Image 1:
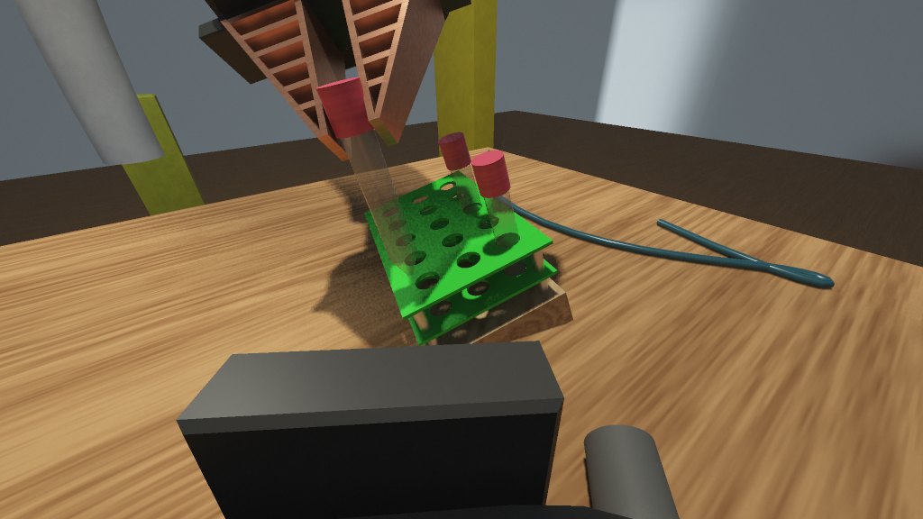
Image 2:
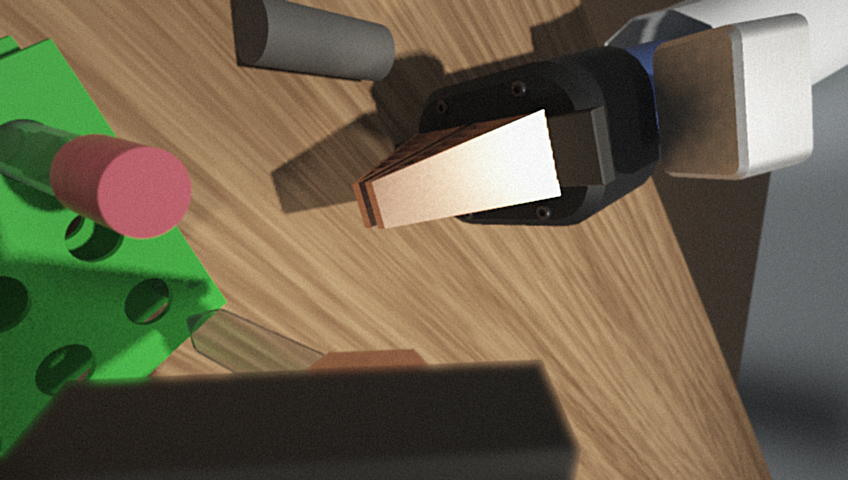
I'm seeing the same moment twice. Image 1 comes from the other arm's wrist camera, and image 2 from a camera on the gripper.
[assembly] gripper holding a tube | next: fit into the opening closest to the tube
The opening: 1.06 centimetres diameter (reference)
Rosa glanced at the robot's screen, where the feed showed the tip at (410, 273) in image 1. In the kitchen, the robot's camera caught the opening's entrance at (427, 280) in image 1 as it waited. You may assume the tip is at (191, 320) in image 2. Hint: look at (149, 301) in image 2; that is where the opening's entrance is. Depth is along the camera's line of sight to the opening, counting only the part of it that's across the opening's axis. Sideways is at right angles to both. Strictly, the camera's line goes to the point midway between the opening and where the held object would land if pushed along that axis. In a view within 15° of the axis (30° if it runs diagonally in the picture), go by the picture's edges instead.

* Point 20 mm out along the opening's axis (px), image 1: (408, 242)
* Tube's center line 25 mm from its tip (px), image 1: (389, 217)
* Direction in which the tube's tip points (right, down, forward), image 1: [0.20, 0.80, 0.57]
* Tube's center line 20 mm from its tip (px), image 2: (246, 348)
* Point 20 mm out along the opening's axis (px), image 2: (205, 332)
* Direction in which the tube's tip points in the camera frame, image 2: [-0.80, -0.18, 0.58]
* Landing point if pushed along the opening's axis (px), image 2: (169, 308)
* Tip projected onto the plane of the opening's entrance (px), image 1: (418, 288)
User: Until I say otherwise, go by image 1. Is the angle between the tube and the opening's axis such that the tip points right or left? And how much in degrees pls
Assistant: Left, 5.3°
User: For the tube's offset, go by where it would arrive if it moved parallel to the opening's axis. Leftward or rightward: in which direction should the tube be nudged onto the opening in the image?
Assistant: Rightward
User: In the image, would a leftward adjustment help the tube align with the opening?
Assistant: No
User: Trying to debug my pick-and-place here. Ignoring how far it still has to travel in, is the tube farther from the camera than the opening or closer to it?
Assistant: Closer
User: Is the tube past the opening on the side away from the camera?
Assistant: No
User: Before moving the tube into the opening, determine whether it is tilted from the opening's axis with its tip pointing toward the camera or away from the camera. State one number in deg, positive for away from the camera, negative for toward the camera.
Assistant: -0.7
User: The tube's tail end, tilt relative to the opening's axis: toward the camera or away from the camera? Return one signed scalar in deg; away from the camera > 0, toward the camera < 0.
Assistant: 0.7
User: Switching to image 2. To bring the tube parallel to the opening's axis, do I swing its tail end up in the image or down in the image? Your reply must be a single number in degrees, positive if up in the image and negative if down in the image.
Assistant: -0.9
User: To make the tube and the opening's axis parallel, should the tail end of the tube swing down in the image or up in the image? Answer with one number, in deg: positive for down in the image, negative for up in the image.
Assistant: 0.9
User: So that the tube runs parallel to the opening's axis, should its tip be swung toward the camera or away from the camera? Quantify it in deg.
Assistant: Toward, 5.2°
